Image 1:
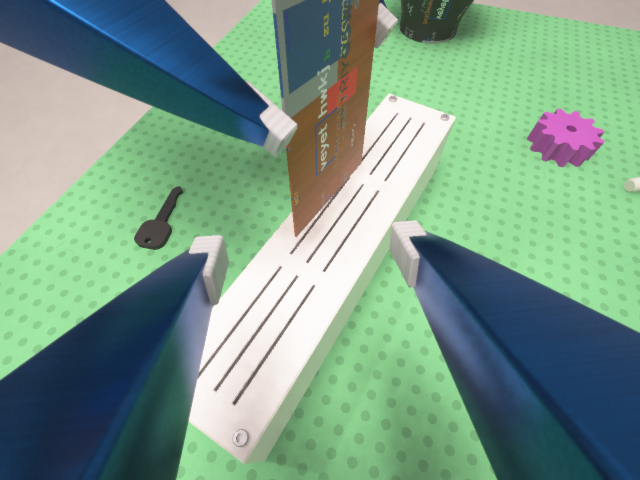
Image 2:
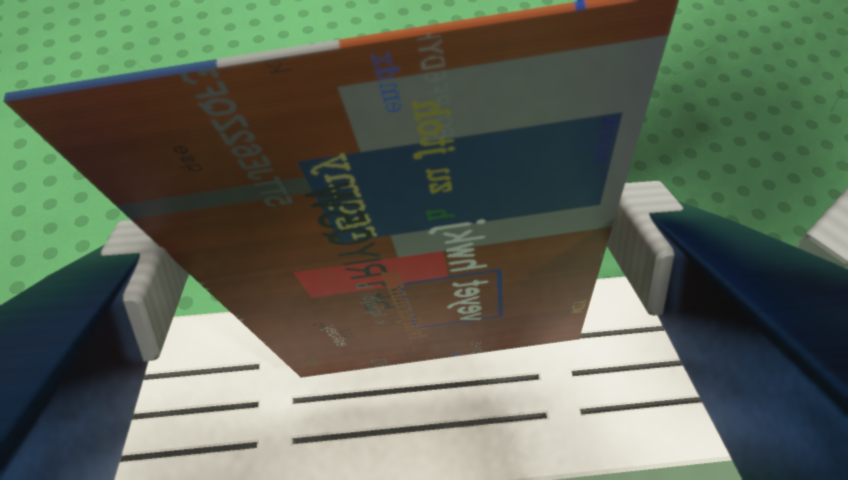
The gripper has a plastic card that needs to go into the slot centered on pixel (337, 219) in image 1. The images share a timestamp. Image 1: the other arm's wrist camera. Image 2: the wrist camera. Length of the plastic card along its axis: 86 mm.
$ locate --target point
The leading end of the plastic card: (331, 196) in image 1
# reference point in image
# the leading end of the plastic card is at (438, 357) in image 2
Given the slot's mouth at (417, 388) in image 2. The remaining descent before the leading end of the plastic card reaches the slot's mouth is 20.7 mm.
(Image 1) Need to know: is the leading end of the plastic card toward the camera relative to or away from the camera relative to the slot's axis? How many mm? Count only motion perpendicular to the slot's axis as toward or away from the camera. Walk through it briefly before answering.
Image 1: tip at (331, 196), slot at (337, 219)
Image 2: tip at (438, 357), slot at (417, 388)
Let g be the gap along the axis, d the offset away from image 1's camera, and s the offset to the right in image 1
s ≈ -3.0 mm
In image 1 it looks 9.8 mm out along the axis: 0.59 g + 0.81 d + 0.01 s = 9.8
In image 2 it looks 5.8 mm out along the axis: 0.32 g - 0.51 d + 0.8 s = 5.8
Solving: g = 20.8 mm, d = -3.0 mm
Final answer: toward, 3.0 mm
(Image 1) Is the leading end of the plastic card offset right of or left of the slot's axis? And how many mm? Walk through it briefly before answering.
Tip at (331, 196), slot at (337, 219)
Gap along the axis ≈ 20.7 mm
Pushed straight in, it lands at (330, 224)
Its miss has a component of 6.3 px left
Scale that way ≈ 2.09 px/mm
Offset = 6.3 / 2.09 = 3.0 mm
Final answer: left, 3.0 mm
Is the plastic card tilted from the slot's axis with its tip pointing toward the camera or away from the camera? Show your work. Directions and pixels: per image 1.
If it were straight, the plastic card would be seen about 40° from end-on
It's seen about 49° from end-on
Its back end leans 49 - 40 = 9° away from the camera, so its tip points toward the camera
Final answer: toward
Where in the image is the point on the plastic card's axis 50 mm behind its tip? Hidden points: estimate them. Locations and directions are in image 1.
(335, 72)
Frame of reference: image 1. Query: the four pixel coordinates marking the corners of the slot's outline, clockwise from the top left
(361, 184), (363, 185), (309, 261), (306, 260)
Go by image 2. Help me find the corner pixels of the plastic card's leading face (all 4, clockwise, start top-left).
(308, 372), (571, 336), (571, 340), (308, 377)
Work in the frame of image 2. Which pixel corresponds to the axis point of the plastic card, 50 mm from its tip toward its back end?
(400, 243)
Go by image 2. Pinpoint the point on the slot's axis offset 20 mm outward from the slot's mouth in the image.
(416, 354)
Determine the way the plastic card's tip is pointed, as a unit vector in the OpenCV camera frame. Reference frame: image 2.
[0.10, 0.44, 0.89]
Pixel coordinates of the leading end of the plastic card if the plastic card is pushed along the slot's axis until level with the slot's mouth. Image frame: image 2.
(436, 391)
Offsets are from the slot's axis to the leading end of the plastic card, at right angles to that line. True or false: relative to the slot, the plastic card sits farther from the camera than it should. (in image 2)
False
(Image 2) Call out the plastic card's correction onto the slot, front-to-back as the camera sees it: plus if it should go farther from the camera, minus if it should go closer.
+0.7 mm
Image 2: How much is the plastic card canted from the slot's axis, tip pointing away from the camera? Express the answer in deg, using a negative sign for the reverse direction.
5
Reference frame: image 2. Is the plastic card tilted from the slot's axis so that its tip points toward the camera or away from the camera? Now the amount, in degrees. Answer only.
away, 5 degrees
